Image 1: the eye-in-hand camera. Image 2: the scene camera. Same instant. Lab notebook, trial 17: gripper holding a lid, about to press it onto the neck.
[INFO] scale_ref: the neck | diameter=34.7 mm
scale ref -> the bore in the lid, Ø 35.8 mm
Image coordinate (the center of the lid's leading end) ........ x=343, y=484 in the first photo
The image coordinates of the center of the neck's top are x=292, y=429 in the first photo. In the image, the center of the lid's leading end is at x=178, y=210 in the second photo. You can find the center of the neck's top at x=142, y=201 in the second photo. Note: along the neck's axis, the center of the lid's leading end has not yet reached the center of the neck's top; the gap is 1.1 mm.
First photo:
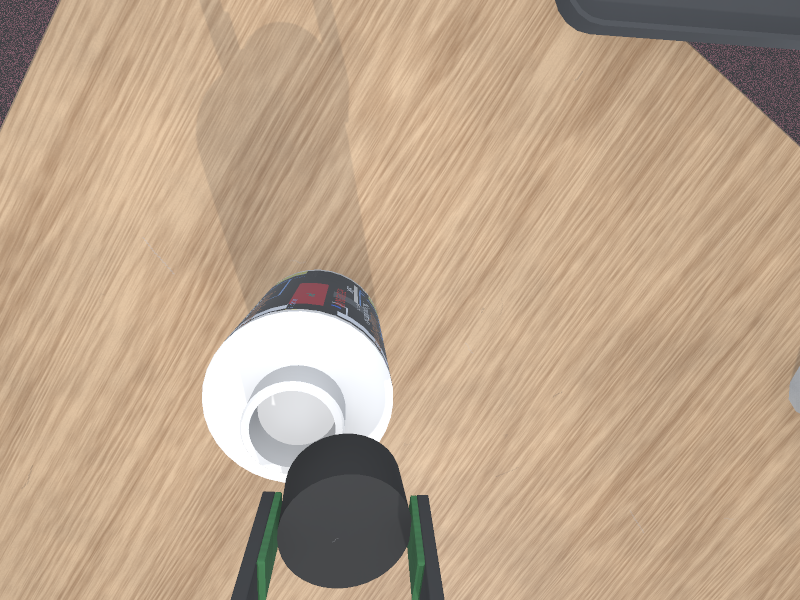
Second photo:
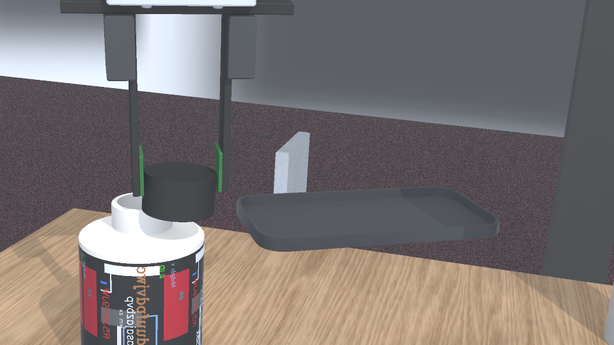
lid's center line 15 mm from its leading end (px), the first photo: x=345, y=515
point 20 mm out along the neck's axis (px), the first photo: x=283, y=466
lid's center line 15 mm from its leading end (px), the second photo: x=179, y=184
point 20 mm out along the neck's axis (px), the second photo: x=142, y=167
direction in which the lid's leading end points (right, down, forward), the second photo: [-0.11, 0.96, 0.26]
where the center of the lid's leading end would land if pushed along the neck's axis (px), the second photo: x=178, y=212
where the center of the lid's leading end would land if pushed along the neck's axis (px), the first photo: x=343, y=482
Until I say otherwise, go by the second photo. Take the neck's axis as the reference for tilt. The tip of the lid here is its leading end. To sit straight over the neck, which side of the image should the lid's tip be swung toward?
Right
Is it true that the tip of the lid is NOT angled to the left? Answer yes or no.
no
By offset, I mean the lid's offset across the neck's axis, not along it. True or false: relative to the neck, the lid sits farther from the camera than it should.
False
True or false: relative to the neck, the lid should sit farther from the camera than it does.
True
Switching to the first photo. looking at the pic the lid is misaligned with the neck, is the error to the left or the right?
to the right
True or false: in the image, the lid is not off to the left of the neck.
True
